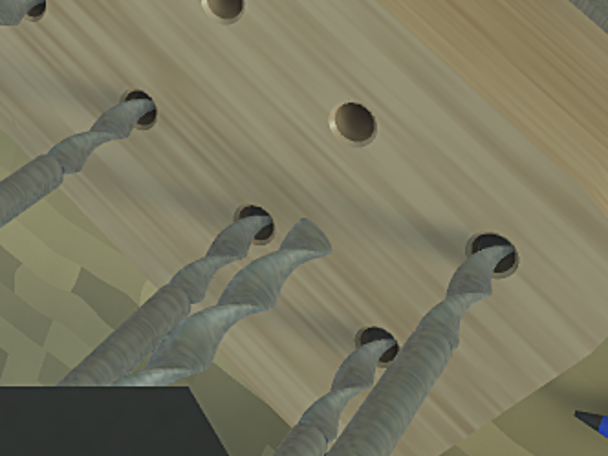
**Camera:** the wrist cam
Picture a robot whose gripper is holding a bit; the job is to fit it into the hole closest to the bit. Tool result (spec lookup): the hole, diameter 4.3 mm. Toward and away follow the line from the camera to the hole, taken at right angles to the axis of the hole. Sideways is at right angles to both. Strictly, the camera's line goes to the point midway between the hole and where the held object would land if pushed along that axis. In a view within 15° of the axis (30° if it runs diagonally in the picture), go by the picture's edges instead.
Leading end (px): (316, 236)
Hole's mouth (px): (352, 124)
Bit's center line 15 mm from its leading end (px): (220, 320)
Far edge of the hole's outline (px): (340, 136)
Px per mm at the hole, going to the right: 10.1
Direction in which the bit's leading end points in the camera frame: [0.63, -0.32, 0.71]
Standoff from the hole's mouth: 22.5 mm
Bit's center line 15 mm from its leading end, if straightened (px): (232, 325)
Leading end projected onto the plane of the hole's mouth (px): (411, 134)

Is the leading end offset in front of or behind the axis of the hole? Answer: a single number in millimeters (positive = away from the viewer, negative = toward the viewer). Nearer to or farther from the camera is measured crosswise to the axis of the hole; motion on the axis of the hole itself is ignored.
-3.8

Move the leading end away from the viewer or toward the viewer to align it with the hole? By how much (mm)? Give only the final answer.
3.8 mm away
